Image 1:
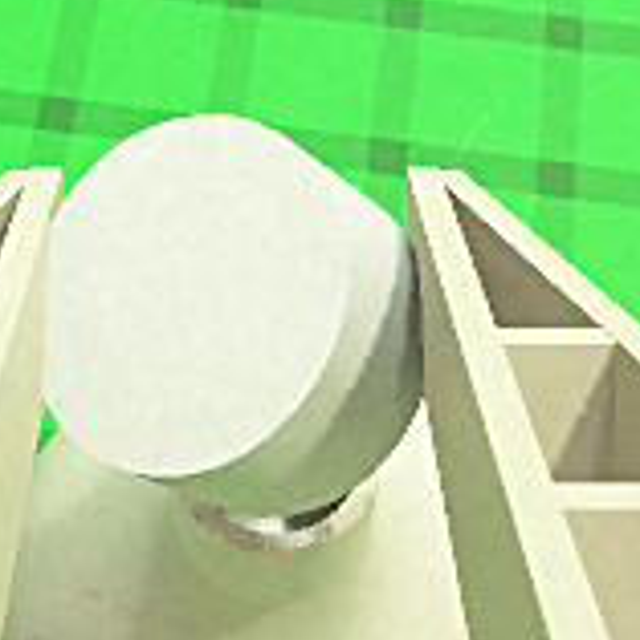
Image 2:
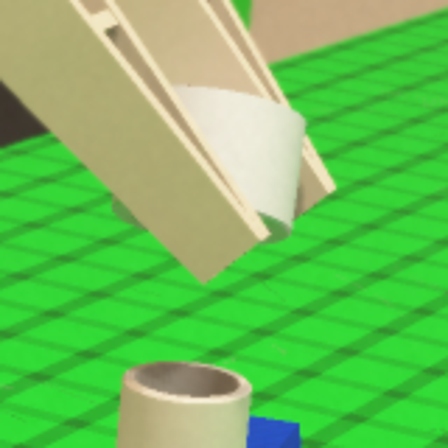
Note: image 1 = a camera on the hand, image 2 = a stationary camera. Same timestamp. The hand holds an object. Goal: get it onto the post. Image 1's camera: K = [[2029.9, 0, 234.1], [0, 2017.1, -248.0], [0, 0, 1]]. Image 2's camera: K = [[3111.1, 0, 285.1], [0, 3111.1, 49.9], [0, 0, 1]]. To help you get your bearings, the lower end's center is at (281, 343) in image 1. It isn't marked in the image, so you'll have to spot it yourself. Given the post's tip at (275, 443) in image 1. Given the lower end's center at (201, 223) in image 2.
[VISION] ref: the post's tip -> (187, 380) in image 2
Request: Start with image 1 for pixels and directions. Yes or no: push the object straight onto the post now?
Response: No. Tilt the object's back end 26.4° right and 7.7° away from the camera, pivoting on its lower end. Then push it straight on.
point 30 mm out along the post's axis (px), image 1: (285, 235)
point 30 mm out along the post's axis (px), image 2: (214, 86)
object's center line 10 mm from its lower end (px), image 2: (215, 125)
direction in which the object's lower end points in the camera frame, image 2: [-0.13, 0.95, -0.28]
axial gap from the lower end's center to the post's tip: 16.2 mm
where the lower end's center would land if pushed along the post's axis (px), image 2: (186, 380)
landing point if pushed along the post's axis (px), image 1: (276, 443)
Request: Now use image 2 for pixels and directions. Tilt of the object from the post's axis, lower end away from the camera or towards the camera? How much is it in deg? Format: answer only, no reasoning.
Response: 27.2° towards
